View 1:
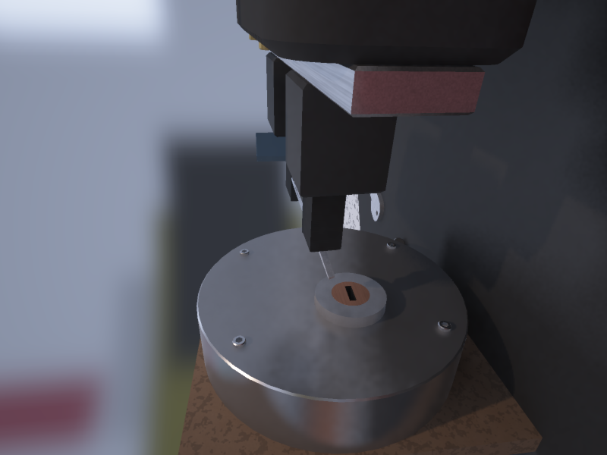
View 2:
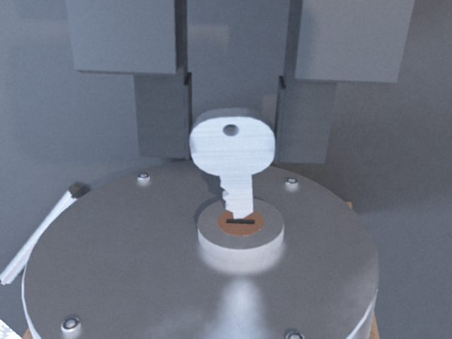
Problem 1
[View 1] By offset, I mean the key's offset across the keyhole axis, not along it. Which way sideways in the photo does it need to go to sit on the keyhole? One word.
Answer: right

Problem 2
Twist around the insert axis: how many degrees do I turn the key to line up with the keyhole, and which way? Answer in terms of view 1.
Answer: 4.4°, clockwise

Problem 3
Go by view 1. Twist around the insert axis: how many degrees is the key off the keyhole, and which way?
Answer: 4.4°, counterclockwise

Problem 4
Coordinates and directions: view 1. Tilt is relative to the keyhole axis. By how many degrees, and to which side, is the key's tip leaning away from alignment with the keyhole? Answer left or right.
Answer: 17.6 degrees, right

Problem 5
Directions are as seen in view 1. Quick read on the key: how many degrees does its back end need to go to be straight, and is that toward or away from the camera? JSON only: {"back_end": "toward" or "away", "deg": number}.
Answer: {"back_end": "away", "deg": 4.3}

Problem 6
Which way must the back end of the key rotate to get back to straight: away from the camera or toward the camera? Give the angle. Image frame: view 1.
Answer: Away from the camera, 4.3°

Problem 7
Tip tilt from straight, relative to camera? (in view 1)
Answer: 4.3° away from the camera.

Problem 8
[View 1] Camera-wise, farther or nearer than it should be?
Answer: Nearer
